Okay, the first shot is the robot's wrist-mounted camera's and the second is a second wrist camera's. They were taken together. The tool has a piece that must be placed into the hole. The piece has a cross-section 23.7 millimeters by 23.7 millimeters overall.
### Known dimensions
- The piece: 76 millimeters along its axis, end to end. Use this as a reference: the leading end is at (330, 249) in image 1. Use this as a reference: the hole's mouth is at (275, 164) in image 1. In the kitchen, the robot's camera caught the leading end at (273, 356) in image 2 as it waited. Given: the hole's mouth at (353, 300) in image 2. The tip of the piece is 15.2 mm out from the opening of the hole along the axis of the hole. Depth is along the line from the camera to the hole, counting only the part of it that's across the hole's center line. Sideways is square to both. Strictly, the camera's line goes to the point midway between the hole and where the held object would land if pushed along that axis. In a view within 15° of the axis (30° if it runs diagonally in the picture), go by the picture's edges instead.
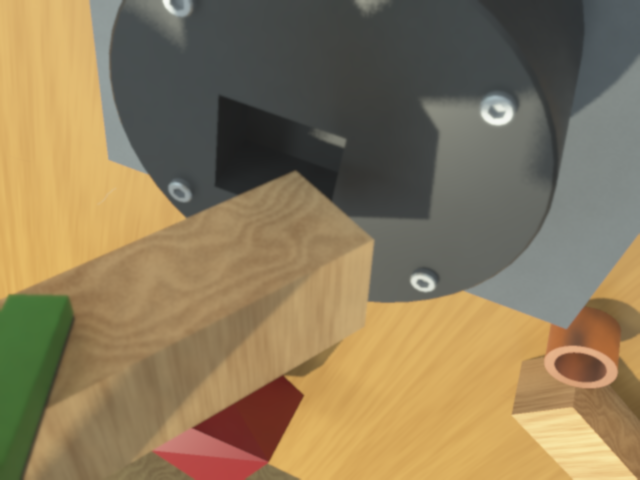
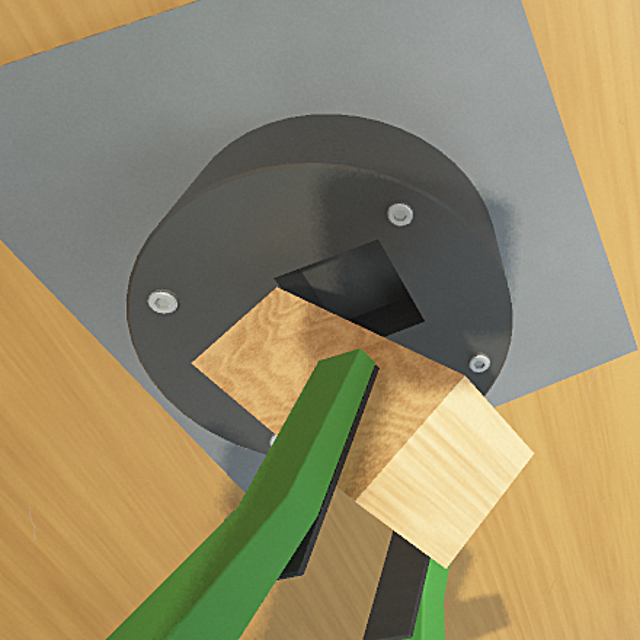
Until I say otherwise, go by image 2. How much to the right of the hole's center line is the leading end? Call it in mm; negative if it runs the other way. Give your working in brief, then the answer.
Leading end at (273, 356), hole at (353, 300)
Gap along the axis ≈ 15.2 mm
Pushed straight in, it lands at (284, 322)
Its miss has a component of 62.4 px left
Scale that way ≈ 4.25 px/mm
Offset = 62.4 / 4.25 = 14.7 mm
Final answer: -14.7
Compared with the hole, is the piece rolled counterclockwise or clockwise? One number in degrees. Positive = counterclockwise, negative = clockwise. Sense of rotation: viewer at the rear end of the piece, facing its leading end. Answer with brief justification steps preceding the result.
Across its leading end, its midline runs from (232, 394) to (311, 320)
Matched to the hole, that would run from (226, 388) to (316, 326)
So it's rolled about 10° counterclockwise
Final answer: 10
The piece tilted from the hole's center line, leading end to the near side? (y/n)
no
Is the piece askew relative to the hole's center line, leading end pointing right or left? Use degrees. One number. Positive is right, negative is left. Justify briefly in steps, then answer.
Leading end at (273, 356)
50 mm back along its center line: (376, 423)
If it were straight, that would be at (221, 519)
The difference has a component of 129.4 px right
At about 6.06 px/mm, that's 129.4 / 6.06 = 21.4 mm
Its rear end leans asin(21.4 / 50) = 25° that way, so its leading end points left
Final answer: -25
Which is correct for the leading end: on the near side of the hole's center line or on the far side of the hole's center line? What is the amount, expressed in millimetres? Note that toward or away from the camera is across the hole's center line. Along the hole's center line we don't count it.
10.3 mm to the far side
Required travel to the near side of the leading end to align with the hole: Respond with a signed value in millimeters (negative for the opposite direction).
10.3
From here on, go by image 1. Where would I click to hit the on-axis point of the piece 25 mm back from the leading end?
(220, 305)
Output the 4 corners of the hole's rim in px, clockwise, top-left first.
(218, 94), (346, 139), (325, 227), (214, 186)
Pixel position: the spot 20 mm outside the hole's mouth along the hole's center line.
(236, 231)
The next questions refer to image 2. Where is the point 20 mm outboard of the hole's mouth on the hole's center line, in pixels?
(346, 343)
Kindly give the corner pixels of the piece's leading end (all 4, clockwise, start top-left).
(191, 363), (276, 287), (342, 350), (270, 422)
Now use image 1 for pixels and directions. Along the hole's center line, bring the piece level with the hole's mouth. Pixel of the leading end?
(354, 197)
